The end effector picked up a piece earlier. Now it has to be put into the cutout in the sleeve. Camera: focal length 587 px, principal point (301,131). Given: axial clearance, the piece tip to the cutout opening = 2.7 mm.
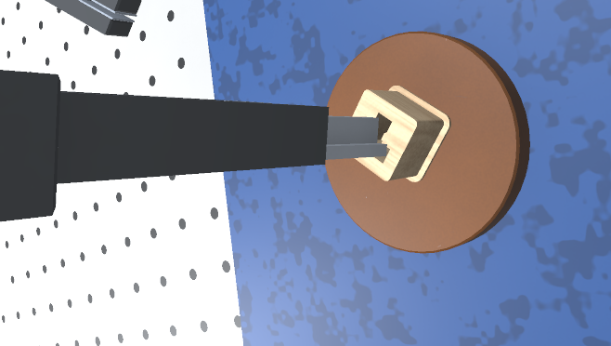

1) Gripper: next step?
Twist the piece 26° clockwise, as seen from its tail end. Then guide it straight in.
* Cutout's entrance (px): (376,134)
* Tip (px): (372,135)
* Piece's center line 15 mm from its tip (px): (344,136)
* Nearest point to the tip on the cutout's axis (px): (372,135)
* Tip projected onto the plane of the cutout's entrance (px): (377,135)
